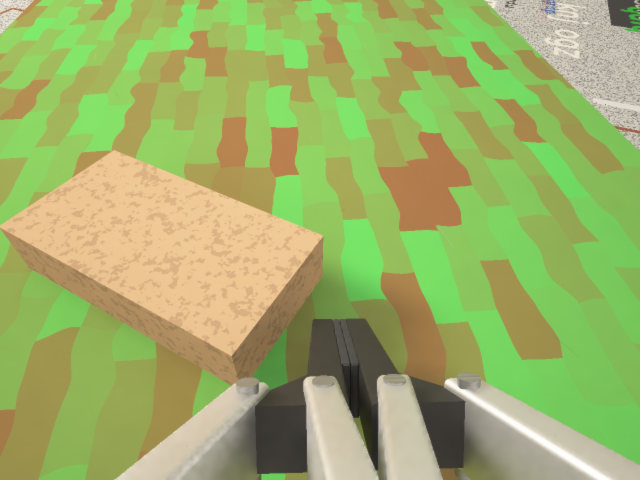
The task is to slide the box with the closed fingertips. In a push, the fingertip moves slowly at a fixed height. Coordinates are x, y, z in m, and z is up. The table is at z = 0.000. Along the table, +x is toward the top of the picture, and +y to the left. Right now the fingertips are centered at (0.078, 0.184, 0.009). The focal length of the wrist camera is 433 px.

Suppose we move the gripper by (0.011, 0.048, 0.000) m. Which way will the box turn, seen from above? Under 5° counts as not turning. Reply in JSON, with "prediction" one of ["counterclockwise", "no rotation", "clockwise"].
{"prediction": "clockwise"}

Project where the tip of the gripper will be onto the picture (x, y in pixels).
(196, 309)

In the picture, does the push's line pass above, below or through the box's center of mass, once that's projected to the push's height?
Below it

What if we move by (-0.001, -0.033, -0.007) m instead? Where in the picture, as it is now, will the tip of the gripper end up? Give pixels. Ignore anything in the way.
(437, 355)

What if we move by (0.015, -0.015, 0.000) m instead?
(381, 300)
